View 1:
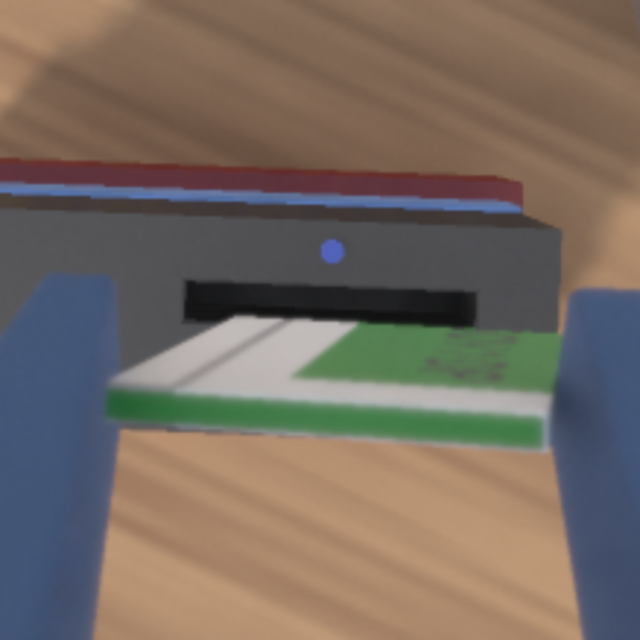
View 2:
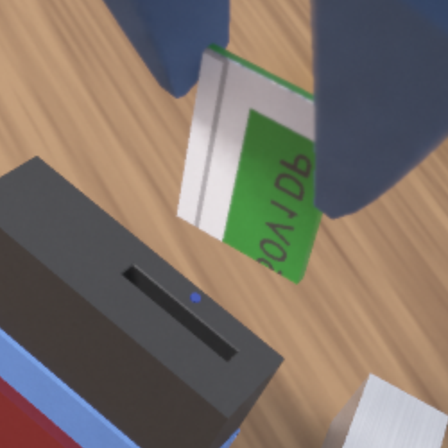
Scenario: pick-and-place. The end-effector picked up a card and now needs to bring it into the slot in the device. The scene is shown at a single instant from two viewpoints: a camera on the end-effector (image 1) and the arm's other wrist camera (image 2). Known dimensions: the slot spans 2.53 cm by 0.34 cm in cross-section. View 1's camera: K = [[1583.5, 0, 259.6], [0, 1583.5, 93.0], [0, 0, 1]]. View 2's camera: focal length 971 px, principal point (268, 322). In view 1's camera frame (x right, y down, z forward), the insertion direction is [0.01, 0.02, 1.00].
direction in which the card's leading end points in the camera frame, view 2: [-0.19, 0.69, 0.70]
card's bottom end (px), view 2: (239, 247)
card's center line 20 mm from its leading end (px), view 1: (353, 382)
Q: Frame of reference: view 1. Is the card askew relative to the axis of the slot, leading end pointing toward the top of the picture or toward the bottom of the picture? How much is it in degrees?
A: 0°
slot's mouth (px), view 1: (330, 306)
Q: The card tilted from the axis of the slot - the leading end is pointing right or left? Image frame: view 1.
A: right
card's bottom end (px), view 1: (396, 339)
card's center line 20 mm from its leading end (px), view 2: (261, 148)
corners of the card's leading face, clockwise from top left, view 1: (236, 316), (565, 333), (564, 363), (235, 344)
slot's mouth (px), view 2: (179, 312)
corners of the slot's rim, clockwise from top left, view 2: (121, 273), (133, 264), (238, 350), (227, 361)
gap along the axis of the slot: 22 mm
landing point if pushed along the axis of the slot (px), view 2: (198, 325)
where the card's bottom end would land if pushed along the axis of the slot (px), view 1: (378, 303)
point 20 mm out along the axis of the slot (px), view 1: (338, 338)
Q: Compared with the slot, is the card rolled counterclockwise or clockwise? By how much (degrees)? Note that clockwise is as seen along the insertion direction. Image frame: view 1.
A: counterclockwise, 1°
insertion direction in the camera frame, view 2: [-0.35, 0.58, 0.74]
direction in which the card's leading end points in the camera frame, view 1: [0.22, 0.02, 0.98]
